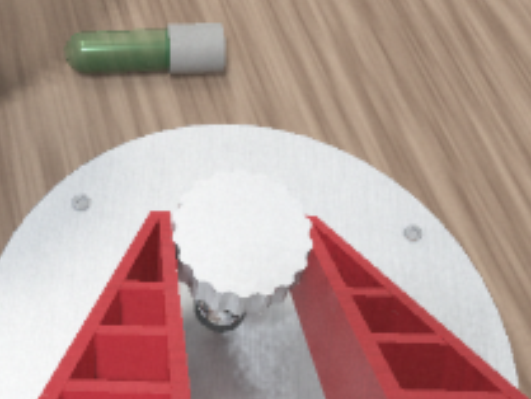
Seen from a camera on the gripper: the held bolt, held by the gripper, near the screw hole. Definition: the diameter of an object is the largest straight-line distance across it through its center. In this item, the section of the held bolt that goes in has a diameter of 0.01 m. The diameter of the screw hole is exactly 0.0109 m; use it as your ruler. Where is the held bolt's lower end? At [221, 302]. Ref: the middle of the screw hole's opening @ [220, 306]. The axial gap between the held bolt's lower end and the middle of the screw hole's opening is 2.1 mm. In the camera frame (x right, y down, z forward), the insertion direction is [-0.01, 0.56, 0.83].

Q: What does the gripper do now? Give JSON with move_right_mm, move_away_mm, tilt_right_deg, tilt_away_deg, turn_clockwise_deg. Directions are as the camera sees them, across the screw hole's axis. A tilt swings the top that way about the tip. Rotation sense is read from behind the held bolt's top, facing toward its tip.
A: {"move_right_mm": 0.0, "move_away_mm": 0.0, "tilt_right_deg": 0, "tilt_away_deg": 0, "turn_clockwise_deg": 0}

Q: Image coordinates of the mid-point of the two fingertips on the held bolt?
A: [230, 251]

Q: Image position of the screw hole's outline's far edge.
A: [226, 283]

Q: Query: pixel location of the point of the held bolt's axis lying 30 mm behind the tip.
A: [239, 239]

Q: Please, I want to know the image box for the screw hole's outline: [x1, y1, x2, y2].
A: [193, 281, 246, 332]

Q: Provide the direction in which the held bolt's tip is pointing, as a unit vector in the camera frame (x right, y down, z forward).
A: [-0.01, 0.56, 0.83]

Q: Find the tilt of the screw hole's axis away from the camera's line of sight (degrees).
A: 22 deg

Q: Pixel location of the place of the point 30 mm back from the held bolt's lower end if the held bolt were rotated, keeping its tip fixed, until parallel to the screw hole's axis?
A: [239, 239]

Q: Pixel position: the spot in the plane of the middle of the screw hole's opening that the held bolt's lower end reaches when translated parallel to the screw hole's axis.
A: [220, 306]

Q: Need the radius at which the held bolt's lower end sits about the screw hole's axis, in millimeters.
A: 0.0 mm
